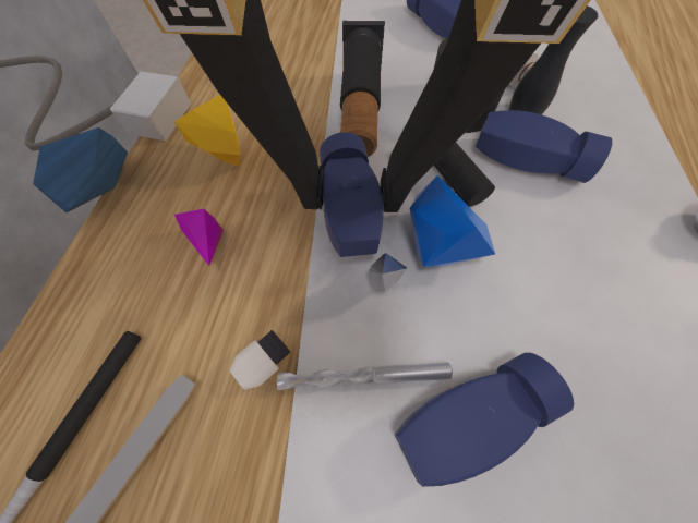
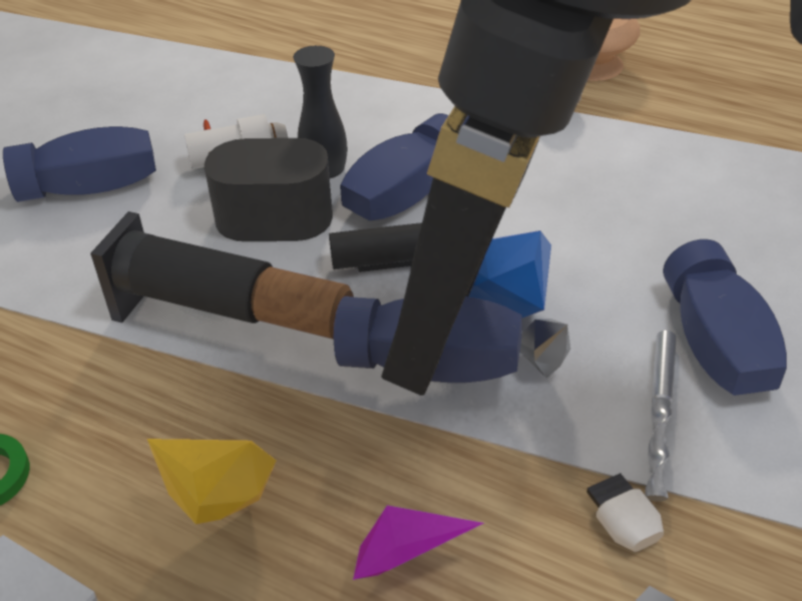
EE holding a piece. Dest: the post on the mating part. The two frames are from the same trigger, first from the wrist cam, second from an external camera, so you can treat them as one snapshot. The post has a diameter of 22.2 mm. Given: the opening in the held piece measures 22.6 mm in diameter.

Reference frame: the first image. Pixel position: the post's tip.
(358, 147)
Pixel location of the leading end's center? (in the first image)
(342, 151)
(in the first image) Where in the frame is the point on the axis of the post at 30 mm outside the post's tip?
(356, 188)
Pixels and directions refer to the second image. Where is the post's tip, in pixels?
(345, 313)
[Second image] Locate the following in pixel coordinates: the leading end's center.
(342, 331)
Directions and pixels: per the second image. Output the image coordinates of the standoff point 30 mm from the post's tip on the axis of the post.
(417, 330)
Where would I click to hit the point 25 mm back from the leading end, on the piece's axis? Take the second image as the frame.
(406, 335)
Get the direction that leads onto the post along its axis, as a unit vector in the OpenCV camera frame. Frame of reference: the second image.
[-0.94, -0.22, 0.27]
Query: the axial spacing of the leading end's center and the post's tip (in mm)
2.5 mm
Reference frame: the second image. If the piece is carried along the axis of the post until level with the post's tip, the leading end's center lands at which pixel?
(336, 330)
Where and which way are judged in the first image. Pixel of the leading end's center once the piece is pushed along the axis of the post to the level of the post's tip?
(342, 148)
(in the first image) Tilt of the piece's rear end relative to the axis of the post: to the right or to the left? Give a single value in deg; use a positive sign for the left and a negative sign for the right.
-10
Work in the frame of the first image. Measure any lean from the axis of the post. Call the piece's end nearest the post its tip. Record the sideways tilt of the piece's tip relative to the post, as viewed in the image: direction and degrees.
Left, 10°
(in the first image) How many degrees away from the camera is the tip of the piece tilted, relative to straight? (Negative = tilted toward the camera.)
4°
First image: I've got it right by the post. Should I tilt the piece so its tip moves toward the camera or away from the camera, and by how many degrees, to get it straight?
Tip toward the camera, 4°
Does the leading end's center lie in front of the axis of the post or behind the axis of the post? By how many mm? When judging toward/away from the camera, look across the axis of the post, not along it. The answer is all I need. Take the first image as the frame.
behind, 1.2 mm
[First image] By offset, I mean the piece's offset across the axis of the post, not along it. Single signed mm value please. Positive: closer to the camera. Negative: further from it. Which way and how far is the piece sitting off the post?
-1.2
